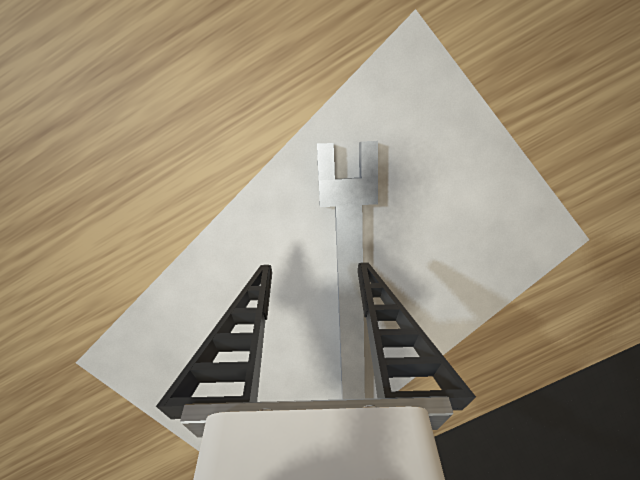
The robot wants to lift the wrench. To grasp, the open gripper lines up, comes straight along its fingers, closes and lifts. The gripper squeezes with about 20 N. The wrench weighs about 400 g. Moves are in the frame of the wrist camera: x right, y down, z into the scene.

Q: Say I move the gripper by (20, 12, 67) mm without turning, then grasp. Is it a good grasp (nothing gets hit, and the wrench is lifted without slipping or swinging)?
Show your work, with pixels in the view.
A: Open fingertips: (313, 275) and (373, 274)
Their height above the table: 7 mm
Way in: clear.
The fingers overlap it by 6 mm from their tips.
Width at the pads: 18 mm
Once gripped, the pads press on it head-on.
Weight: about 400 g
Center of mass: (350, 280)
The pads can hold that.
Answer: Yes

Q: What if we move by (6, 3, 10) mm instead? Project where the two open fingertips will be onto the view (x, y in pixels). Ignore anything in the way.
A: (284, 272) and (365, 270)

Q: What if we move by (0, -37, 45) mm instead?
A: (282, 208) and (349, 207)

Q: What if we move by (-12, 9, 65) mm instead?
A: (270, 271) and (331, 270)

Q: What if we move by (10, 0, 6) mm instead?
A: (291, 267) and (374, 265)
